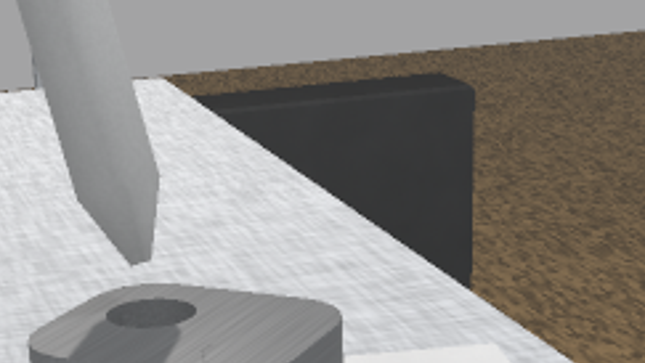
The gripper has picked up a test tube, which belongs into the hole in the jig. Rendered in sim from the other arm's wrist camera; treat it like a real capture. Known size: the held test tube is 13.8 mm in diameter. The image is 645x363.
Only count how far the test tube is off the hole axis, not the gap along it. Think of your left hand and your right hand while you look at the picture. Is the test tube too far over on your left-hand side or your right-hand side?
It's too far over on the left-hand side.

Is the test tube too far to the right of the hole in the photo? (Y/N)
N

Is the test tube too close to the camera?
No.

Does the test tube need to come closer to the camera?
Yes.

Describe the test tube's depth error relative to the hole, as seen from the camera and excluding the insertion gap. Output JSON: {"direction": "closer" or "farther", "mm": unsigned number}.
{"direction": "farther", "mm": 5.5}

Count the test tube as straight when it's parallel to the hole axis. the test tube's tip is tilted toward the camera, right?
yes

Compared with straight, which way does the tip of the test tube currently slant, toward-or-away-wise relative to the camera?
Toward the camera

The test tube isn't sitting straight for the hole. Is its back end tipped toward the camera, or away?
Away

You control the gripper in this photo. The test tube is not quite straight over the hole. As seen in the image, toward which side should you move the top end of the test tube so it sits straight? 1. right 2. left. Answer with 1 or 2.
1

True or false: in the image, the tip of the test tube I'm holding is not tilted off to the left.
True

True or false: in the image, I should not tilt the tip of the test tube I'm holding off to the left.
False
